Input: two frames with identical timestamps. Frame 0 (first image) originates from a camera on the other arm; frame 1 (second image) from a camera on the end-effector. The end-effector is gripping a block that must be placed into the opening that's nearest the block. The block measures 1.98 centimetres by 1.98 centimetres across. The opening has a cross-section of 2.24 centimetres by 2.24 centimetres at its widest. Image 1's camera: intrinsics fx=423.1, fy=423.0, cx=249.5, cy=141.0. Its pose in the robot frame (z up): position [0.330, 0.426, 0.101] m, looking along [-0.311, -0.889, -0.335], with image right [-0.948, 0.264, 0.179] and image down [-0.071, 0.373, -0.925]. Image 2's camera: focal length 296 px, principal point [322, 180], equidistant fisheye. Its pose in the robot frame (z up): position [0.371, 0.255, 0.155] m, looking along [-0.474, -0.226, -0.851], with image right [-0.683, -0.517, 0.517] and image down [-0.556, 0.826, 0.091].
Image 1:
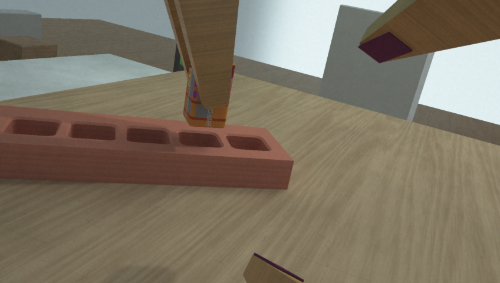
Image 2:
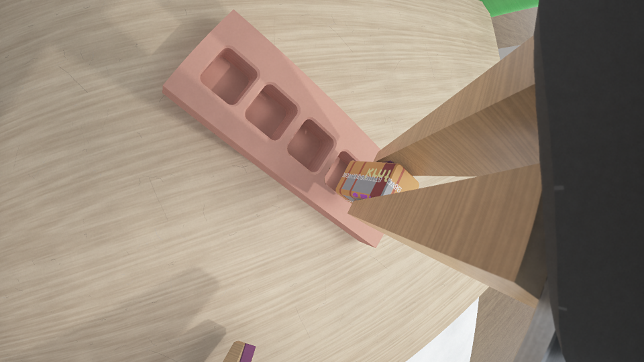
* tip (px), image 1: [203, 121]
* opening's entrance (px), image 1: [199, 138]
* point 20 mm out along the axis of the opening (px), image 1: [204, 104]
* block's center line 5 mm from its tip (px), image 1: [204, 112]
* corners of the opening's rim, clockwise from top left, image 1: [177, 129], [215, 132], [223, 147], [182, 144]
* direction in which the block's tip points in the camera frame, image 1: [-0.18, 0.93, 0.33]
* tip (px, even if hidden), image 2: [354, 184]
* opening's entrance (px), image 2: [346, 175]
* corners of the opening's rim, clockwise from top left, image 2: [343, 148], [367, 171], [349, 202], [323, 181]
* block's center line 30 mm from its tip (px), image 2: [394, 190]
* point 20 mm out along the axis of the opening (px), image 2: [369, 178]
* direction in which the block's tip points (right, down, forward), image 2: [-0.52, -0.09, 0.85]
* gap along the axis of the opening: 11.6 mm
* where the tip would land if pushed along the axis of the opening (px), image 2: [342, 182]
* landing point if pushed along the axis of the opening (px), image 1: [200, 141]

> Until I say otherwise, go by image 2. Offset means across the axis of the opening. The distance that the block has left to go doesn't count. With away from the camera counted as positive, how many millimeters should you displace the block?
2.5 mm

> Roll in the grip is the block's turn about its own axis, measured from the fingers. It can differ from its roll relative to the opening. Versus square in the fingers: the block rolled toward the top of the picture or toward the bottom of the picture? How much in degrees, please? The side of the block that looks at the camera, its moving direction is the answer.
0°

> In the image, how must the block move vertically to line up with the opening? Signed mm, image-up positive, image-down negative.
+4.0 mm

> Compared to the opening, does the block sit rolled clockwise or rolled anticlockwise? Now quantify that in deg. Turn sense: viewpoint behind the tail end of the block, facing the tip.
anticlockwise, 4°
